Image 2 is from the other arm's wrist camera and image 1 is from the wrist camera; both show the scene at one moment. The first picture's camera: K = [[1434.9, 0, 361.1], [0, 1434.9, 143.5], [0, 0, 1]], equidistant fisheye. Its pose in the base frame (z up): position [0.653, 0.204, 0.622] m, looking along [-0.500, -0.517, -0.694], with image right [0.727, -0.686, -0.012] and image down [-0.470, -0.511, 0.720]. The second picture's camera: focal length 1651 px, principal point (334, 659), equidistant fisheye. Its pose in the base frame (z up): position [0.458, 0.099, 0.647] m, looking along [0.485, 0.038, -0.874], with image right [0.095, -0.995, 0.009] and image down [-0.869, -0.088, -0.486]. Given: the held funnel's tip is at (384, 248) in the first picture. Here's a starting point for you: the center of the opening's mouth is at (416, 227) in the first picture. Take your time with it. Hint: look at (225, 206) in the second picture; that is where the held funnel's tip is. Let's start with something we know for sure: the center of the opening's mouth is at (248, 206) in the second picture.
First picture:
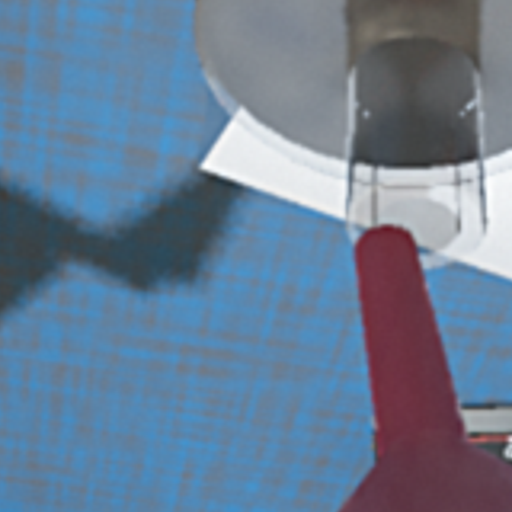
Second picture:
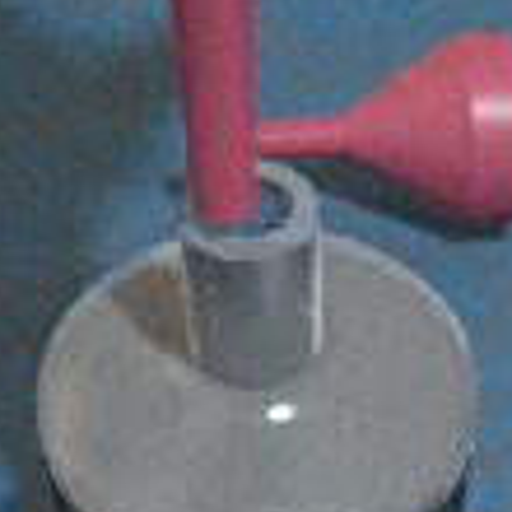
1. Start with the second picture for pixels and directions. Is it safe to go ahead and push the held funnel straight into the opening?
Not yet. Swing the held funnel's rear end 13° toward the viewer, pivoting on its leading end. Move the held funnel 2.4 mm to the right and 2.3 mm away from the viewer. Then guide it straight in.

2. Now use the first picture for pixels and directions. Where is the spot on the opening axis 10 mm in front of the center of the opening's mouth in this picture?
(417, 303)

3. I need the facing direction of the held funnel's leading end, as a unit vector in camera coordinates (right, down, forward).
[-0.11, -0.58, 0.81]

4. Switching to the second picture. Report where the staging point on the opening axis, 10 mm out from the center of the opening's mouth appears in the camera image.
(245, 136)

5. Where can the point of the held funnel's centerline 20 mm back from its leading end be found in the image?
(213, 31)

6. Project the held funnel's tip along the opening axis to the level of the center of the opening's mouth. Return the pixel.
(226, 223)

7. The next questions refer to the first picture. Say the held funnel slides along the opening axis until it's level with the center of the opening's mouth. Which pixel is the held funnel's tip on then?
(384, 229)

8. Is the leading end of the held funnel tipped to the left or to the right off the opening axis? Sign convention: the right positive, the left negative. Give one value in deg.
-7

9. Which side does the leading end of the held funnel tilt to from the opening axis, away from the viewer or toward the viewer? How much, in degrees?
away, 10°

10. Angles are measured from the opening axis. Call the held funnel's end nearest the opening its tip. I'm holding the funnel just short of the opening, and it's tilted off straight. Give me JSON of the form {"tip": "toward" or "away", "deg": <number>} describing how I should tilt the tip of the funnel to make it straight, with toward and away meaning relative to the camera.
{"tip": "toward", "deg": 10}

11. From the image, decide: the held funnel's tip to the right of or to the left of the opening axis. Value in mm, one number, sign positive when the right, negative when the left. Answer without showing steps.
-3.3

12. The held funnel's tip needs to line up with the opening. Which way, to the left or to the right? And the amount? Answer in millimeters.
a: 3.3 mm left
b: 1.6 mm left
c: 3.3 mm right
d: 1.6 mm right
c
